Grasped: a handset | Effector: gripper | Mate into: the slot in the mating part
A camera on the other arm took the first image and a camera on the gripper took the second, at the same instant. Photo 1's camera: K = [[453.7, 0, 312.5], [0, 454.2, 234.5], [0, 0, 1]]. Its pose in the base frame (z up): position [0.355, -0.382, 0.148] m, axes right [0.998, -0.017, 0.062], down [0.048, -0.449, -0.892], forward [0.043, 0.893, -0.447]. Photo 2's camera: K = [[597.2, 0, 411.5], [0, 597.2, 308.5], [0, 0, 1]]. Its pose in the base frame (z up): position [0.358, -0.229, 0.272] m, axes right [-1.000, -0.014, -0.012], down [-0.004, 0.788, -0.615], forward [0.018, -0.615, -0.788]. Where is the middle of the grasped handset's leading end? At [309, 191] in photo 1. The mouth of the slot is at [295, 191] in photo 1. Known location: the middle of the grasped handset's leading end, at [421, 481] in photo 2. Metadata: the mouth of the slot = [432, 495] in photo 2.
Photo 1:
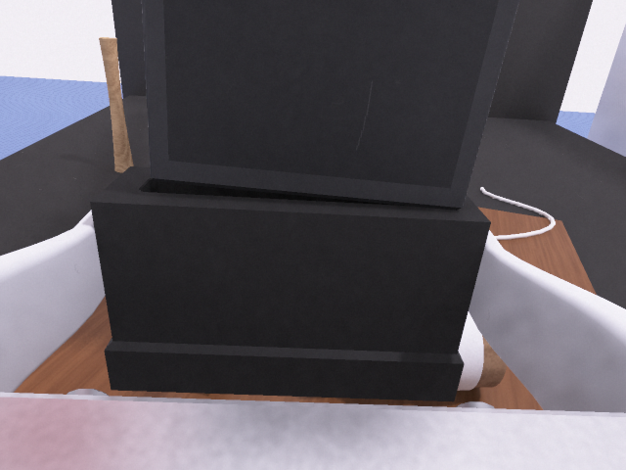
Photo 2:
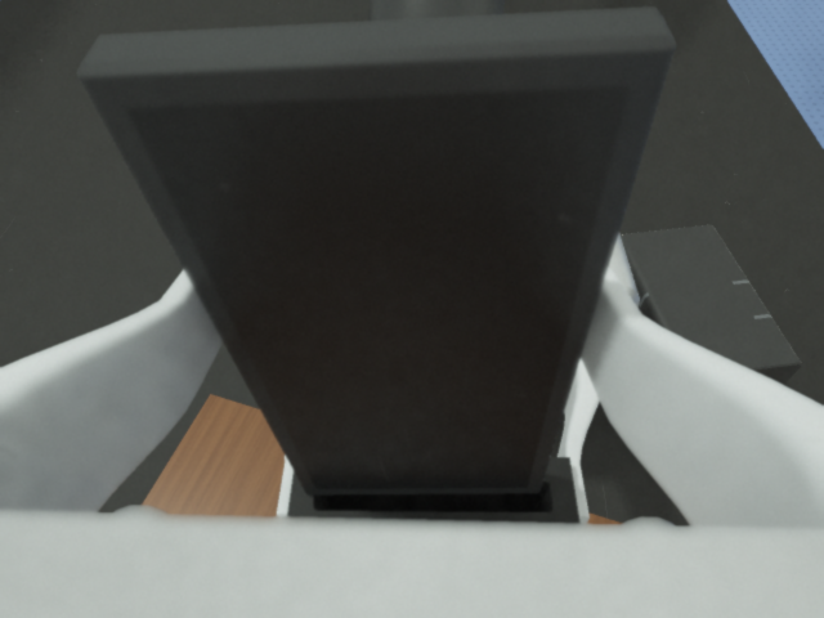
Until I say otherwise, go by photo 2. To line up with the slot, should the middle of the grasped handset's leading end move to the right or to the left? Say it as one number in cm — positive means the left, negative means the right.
-0.3
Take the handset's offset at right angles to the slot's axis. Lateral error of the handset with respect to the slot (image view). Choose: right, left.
Left
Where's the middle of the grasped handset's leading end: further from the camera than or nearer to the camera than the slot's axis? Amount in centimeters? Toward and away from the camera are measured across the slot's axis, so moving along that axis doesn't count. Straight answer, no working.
Further, 0.3 cm
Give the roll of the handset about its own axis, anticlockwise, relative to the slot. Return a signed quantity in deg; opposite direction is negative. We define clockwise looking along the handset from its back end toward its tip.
0
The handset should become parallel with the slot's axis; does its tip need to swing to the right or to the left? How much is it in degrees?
Left, 3 deg
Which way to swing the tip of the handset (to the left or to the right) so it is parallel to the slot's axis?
Left
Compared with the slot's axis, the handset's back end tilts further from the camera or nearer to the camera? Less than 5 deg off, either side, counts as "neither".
neither
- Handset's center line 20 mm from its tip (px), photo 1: [320, 93]
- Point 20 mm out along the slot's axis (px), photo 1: [300, 97]
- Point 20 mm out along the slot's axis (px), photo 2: [433, 466]
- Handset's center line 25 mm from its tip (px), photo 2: [417, 441]
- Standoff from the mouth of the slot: 0.2 cm
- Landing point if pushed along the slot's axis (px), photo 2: [421, 483]
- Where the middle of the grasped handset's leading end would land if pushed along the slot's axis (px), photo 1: [309, 198]
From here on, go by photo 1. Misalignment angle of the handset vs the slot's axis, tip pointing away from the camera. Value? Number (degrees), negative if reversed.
0
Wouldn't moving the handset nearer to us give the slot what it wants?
No
